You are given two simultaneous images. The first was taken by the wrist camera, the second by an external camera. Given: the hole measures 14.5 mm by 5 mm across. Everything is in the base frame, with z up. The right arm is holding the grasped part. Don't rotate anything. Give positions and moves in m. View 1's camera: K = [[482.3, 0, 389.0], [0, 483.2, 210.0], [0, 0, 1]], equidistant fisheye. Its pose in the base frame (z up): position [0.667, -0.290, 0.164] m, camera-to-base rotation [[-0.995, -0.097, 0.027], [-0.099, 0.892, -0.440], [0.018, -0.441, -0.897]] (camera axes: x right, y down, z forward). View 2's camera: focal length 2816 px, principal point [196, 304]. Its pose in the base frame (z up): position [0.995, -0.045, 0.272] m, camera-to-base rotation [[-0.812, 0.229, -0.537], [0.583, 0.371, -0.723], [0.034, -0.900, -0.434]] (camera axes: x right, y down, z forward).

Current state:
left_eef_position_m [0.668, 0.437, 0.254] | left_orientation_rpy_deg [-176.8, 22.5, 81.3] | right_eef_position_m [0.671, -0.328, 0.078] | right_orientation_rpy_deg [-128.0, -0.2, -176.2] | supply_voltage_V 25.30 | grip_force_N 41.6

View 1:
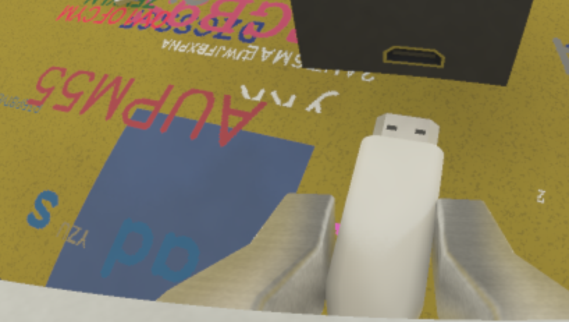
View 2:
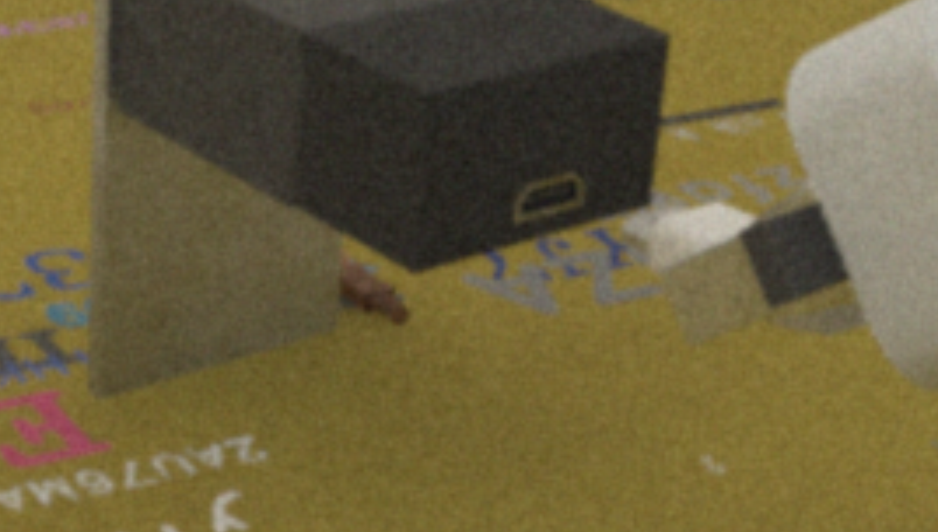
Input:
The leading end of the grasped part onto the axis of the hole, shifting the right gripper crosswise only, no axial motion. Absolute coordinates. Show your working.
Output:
Now at [0.671, -0.328, 0.078]
Move by [0.000, 0.000, -0.004]
x: 0.671 + 0.000 = 0.671
y: -0.328 + 0.000 = -0.328
z: 0.078 - 0.004 = 0.074
So: [0.671, -0.328, 0.074]
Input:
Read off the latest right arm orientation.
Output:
[-128.0, -0.2, -176.2]
